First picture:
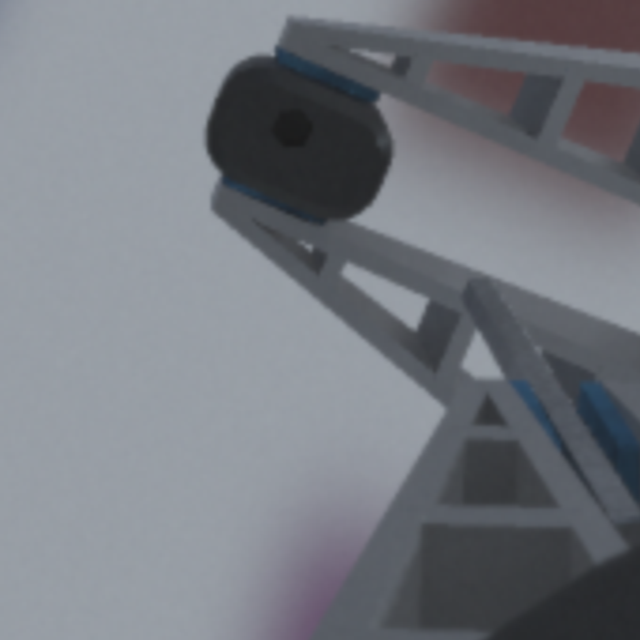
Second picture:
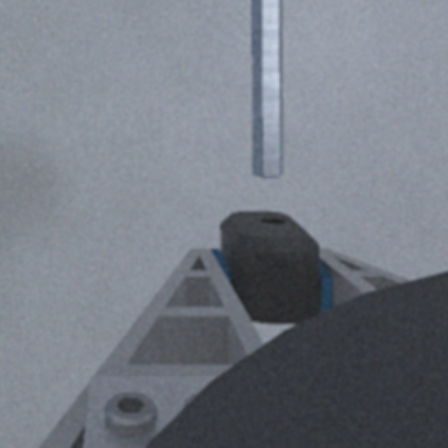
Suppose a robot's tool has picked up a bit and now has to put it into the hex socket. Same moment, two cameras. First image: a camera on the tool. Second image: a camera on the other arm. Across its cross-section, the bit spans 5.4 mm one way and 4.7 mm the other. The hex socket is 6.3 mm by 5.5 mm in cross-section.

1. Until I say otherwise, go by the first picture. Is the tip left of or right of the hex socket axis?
right
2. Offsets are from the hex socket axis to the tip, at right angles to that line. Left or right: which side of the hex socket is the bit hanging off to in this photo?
right
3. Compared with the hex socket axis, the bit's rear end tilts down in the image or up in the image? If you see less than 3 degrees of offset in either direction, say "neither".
neither
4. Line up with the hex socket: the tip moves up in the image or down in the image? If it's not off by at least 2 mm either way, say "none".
up
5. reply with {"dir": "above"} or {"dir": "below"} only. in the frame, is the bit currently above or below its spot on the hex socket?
{"dir": "below"}
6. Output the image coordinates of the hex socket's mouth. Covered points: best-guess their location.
[292, 128]
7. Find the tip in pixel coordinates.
[479, 294]
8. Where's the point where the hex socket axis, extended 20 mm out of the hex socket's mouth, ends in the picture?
[294, 155]
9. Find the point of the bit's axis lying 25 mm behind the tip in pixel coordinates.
[521, 364]
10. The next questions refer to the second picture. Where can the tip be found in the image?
[268, 175]
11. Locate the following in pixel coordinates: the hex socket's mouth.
[273, 221]
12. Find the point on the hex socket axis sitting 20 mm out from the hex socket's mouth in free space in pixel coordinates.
[272, 130]
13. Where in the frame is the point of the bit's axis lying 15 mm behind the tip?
[267, 88]
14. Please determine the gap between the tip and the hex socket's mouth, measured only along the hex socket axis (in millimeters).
15
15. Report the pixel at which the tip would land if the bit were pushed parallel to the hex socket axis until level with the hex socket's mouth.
[269, 266]
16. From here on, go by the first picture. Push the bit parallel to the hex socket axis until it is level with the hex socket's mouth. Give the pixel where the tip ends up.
[463, 263]
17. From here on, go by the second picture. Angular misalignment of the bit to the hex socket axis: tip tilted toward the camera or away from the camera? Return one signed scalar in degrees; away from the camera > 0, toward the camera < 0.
3
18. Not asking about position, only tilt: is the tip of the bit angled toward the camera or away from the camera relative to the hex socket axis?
away
